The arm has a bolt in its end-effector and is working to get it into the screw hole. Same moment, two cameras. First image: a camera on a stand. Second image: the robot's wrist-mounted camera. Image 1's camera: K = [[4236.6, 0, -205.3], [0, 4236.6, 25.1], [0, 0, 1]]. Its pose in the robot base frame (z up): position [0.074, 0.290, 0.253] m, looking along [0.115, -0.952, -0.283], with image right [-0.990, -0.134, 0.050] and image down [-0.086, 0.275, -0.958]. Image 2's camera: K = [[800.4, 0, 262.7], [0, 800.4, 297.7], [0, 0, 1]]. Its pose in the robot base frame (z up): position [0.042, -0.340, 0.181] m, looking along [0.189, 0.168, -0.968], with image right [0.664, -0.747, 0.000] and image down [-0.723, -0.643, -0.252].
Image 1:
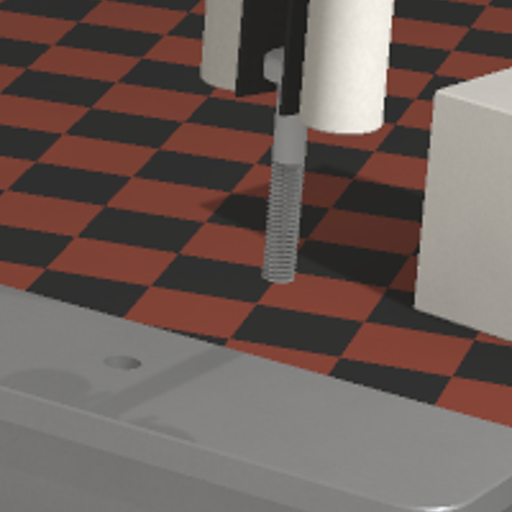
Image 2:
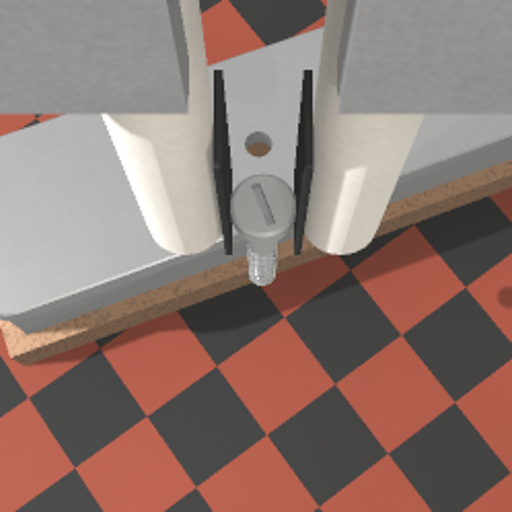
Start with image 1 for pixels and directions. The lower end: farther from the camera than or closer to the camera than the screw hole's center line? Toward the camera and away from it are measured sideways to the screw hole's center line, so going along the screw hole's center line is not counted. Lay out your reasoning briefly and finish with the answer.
Image 1: lower end at (278, 277), screw hole at (122, 362)
Image 2: lower end at (262, 273), screw hole at (258, 144)
Let g be the gap along the axis, d the offset away from image 1's camera, and s the offset to the right in image 1
s ≈ 21.8 mm
In image 1 it looks 14.5 mm out along the axis: 0.94 g + 0.35 d - 0.01 s = 14.5
In image 2 it looks -23.1 mm out along the axis: 0.43 g - 0.6 d - 0.68 s = -23.1
Solving: g = 8.3 mm, d = 19.7 mm
=> farther
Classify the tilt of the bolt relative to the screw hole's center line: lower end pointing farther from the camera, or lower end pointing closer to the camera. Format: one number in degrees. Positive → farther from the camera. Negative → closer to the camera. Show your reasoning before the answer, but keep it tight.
Lower end at (278, 277)
20 mm back along its center line: (289, 150)
If it were straight, that would be at (289, 151)
The difference has a component of 0.2 px farther from the camera
At about 2.05 px/mm, that's 0.2 / 2.05 = 0.1 mm
Its tail end leans asin(0.1 / 20) = 0° that way
=> 0
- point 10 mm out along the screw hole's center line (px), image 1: (127, 298)
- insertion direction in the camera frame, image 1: [-0.05, 0.96, 0.28]
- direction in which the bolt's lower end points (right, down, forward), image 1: [-0.05, 0.96, 0.28]
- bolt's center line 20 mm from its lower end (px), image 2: (262, 237)
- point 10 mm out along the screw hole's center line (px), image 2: (258, 121)
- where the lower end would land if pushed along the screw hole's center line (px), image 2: (262, 285)
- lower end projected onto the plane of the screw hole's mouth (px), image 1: (273, 329)
